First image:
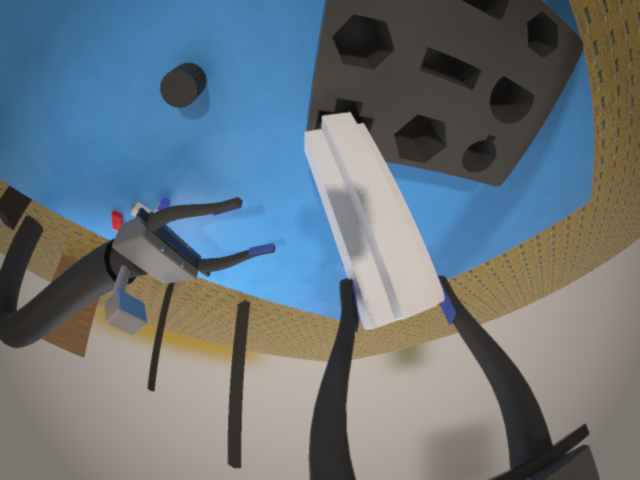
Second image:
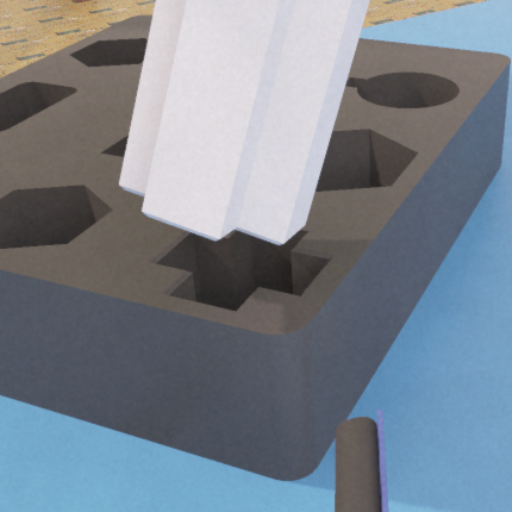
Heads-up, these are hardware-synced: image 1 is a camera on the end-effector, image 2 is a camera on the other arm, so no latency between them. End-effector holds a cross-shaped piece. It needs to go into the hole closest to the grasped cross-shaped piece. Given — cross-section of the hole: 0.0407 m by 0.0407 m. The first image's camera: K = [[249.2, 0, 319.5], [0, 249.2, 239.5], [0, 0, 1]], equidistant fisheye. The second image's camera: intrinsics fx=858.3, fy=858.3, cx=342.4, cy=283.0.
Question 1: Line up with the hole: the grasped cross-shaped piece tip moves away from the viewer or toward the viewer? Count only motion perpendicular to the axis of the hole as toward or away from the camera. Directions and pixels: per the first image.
Away
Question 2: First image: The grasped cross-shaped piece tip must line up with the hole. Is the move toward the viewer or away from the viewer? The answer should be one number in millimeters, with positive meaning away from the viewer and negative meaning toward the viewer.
4
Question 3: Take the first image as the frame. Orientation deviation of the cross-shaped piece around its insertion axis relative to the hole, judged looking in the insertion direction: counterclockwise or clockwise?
counterclockwise
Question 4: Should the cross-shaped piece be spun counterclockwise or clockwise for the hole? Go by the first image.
Clockwise
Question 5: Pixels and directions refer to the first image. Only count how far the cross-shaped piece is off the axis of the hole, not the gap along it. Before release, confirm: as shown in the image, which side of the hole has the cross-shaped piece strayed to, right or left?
Left
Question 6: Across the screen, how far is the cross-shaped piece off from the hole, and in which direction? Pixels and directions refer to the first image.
9 mm to the left
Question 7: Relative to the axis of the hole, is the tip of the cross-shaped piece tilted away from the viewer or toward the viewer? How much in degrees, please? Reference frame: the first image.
17° toward
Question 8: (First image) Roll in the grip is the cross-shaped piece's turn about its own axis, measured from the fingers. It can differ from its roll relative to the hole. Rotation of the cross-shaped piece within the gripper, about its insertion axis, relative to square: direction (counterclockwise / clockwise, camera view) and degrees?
clockwise, 2°
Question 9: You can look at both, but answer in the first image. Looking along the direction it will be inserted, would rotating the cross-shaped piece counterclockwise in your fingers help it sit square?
Yes
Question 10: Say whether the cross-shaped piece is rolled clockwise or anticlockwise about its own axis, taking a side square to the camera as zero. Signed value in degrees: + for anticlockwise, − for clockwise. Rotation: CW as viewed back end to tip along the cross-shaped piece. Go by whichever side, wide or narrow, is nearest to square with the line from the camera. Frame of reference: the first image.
-22
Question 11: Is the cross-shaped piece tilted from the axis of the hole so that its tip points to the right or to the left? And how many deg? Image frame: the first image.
13° left
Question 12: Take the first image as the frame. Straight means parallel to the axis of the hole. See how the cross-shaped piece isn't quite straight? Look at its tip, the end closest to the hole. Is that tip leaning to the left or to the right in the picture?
Left
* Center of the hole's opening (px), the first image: [344, 125]
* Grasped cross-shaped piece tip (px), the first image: [333, 135]
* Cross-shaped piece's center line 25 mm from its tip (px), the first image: [345, 162]
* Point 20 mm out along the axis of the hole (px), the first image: [347, 139]
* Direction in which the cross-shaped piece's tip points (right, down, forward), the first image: [-0.28, -0.89, 0.35]
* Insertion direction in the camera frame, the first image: [-0.01, -0.81, 0.58]
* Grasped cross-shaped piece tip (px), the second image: [213, 209]
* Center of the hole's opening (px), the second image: [242, 258]
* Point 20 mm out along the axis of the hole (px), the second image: [235, 188]
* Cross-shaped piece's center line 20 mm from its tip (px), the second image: [233, 128]
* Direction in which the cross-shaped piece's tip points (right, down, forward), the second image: [-0.28, 0.89, 0.35]
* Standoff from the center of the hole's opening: 19 mm
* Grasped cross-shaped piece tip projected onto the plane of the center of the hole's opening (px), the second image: [221, 277]
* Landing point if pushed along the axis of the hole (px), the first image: [331, 123]
